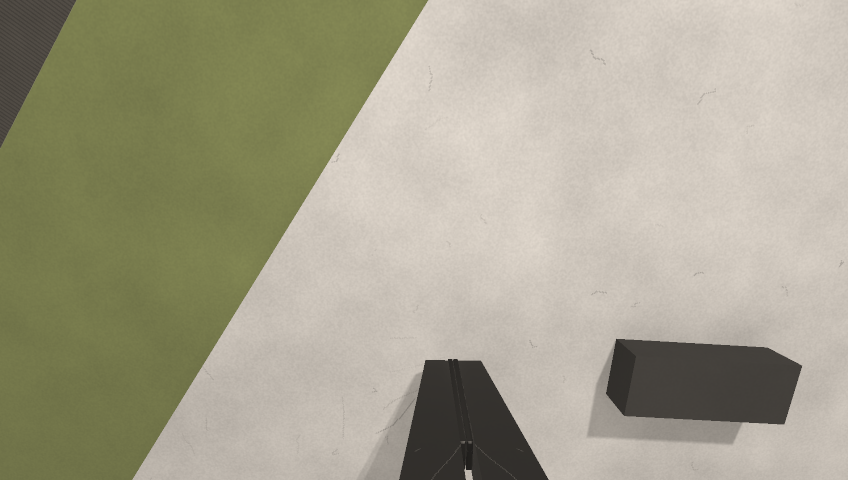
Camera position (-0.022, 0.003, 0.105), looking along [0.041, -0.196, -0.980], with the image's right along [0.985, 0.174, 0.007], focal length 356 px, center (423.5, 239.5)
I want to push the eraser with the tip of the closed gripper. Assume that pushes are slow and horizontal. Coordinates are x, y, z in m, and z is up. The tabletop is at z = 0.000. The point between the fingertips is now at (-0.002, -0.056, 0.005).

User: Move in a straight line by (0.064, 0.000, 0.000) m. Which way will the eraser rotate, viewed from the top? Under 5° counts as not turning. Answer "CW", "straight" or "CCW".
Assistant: CCW

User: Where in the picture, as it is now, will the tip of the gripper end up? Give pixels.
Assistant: (647, 400)

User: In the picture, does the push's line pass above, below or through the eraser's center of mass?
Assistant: Below it
